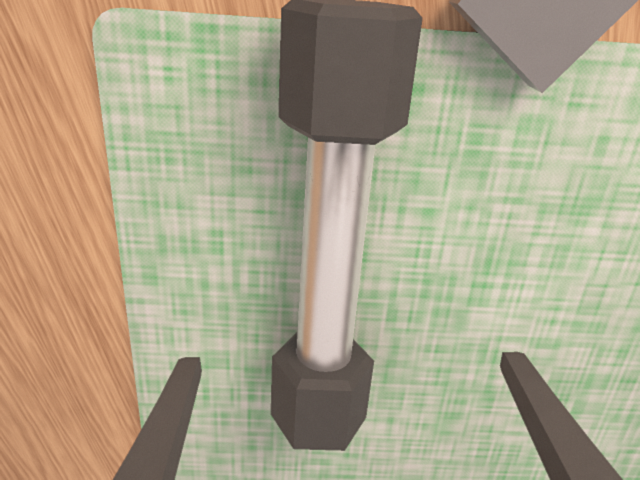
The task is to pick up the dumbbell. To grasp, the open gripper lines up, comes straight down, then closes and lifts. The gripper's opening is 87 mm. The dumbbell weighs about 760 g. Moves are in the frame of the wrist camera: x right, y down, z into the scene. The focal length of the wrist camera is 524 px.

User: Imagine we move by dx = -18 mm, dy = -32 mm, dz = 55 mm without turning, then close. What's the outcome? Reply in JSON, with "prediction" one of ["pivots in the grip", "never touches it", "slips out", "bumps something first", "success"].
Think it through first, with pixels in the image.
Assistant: Open fingertips: (186, 249) and (407, 246)
Their height above the table: 19 mm
Way in: clear.
The fingers overlap it by 13 mm from their tips.
Width at the pads: 23 mm
Once gripped, the pads press on it head-on.
Weight: about 760 g
Center of mass: (332, 253), 2 mm horizontally from the middle of where it's gripped
The pads can hold that.
Answer: {"prediction": "success"}

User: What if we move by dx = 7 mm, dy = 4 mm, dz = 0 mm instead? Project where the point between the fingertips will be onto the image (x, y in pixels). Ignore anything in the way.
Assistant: (376, 376)

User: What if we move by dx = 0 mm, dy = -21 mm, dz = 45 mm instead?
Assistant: (344, 277)

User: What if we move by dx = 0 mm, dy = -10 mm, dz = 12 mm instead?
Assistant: (349, 320)

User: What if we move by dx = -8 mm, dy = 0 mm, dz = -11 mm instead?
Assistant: (322, 371)

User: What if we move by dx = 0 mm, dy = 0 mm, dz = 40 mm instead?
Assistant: (344, 336)

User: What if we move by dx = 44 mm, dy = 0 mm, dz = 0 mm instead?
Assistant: (503, 361)

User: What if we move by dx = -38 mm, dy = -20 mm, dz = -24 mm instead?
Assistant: (202, 301)
